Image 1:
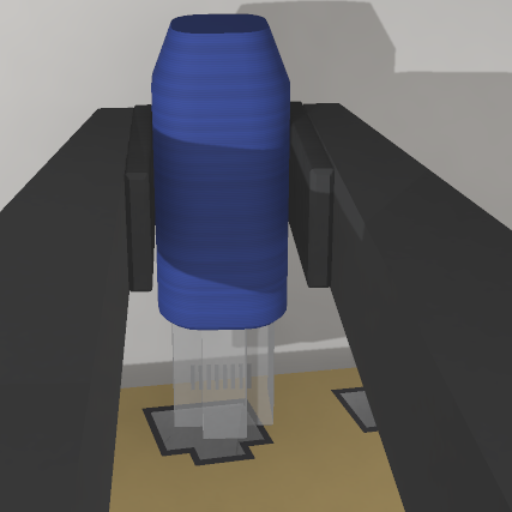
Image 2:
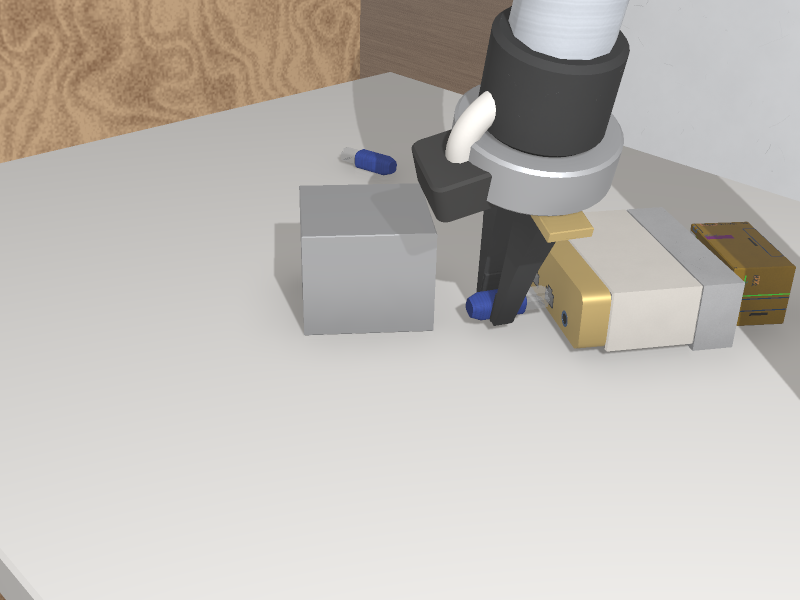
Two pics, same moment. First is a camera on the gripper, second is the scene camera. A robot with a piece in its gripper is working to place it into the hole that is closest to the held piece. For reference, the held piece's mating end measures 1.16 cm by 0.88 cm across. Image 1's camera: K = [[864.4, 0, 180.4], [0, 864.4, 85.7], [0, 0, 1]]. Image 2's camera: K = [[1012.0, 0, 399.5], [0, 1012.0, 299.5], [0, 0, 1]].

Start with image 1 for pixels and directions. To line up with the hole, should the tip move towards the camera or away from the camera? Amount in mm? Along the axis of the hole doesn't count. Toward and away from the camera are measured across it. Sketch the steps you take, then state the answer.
Image 1: tip at (222, 409), hole at (206, 425)
Image 2: tip at (544, 296), hole at (549, 297)
Let g be the gap along the axis, d the offset away from image 1's camera, and s the offset to the right in image 1
s ≈ 1.6 mm
In image 1 it looks 2.1 mm out along the axis: 0.82 g + 0.58 d - 0.01 s = 2.1
In image 2 it looks -0.9 mm across the axis (down is positive): 0.6 d - 0.8 s = -0.9
Solving: g = 2.1 mm, d = 0.6 mm
Answer: towards, 0.6 mm
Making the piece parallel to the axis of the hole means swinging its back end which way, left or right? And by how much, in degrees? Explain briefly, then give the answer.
Tip at (222, 409)
30 mm back along its center line: (220, 178)
If it were straight, that would be at (253, 176)
The difference has a component of 32.4 px left
At about 8.97 px/mm, that's 32.4 / 8.97 = 3.6 mm
Its back end leans asin(3.6 / 30) = 7° that way, so its tip points right
Answer: right, 7°
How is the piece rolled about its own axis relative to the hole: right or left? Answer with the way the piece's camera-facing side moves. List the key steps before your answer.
Across its tip, its midline runs from (174, 410) to (270, 408)
Matched to the hole, that would run from (176, 419) to (266, 399)
So it's rolled about 17° left
Answer: left
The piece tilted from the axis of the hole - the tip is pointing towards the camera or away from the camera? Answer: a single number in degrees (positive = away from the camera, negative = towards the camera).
3
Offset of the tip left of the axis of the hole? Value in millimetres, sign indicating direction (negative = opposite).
-1.6
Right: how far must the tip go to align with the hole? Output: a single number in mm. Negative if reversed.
-1.6
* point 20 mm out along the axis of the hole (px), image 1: (226, 275)
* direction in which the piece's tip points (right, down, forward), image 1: [0.02, 0.96, 0.28]
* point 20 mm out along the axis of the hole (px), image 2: (516, 299)
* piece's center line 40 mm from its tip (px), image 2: (481, 305)
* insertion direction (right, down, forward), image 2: [0.98, -0.08, 0.19]
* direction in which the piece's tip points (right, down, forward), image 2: [0.94, -0.14, 0.29]
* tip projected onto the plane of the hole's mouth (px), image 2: (548, 295)
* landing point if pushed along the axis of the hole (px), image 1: (220, 424)
